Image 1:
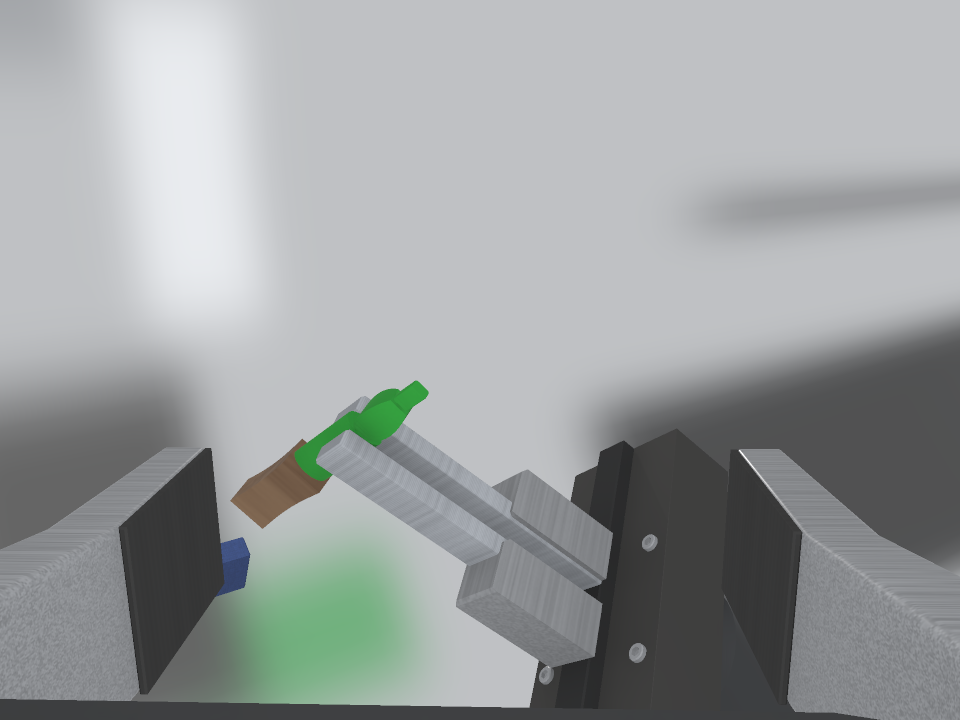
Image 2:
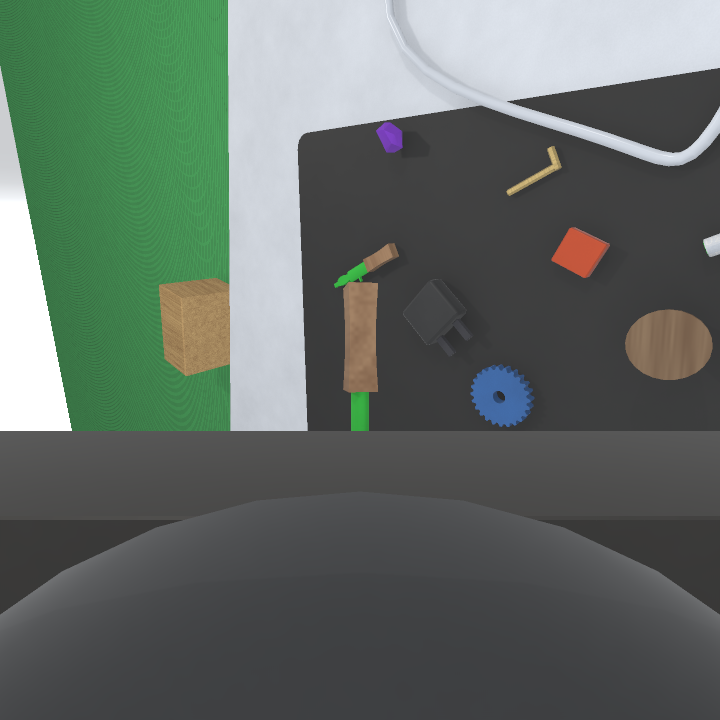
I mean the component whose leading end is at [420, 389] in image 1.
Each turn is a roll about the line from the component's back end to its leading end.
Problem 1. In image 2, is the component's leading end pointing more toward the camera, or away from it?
away
